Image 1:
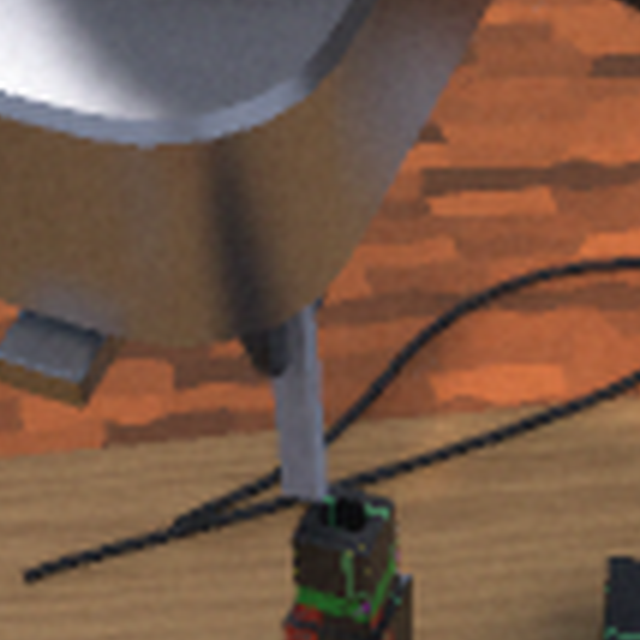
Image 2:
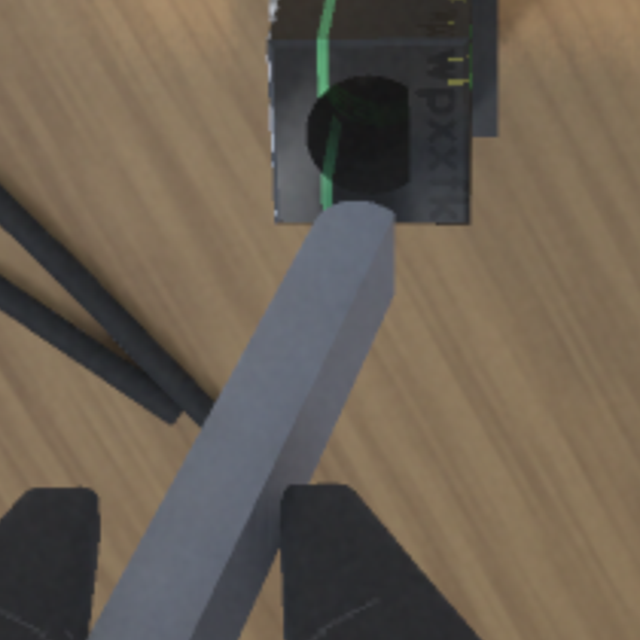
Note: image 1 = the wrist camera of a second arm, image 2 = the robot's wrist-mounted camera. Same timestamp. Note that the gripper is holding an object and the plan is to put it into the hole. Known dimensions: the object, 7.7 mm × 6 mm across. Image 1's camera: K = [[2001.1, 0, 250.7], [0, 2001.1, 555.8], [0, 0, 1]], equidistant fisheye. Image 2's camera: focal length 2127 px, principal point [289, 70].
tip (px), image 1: [305, 490]
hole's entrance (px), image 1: [343, 517]
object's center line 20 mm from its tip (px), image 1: [296, 389]
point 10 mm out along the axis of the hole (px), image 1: [341, 476]
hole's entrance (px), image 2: [369, 135]
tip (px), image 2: [363, 250]
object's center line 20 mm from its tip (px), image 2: [280, 418]
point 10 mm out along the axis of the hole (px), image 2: [361, 193]
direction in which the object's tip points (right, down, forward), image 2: [0.28, -0.43, 0.86]
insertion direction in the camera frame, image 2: [0.09, -0.34, 0.94]
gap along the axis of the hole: 3.6 mm
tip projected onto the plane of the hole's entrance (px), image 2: [366, 228]
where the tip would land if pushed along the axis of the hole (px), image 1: [306, 505]
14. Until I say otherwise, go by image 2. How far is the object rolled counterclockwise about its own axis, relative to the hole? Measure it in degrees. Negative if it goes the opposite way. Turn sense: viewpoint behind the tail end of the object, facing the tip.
-2
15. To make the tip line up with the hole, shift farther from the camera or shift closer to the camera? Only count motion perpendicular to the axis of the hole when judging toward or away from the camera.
closer
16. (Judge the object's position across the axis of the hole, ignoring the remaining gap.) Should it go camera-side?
Yes.
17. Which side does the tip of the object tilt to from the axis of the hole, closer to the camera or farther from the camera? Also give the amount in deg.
7° closer
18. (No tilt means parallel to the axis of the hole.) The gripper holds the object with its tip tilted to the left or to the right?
The tip is tilted to the right.
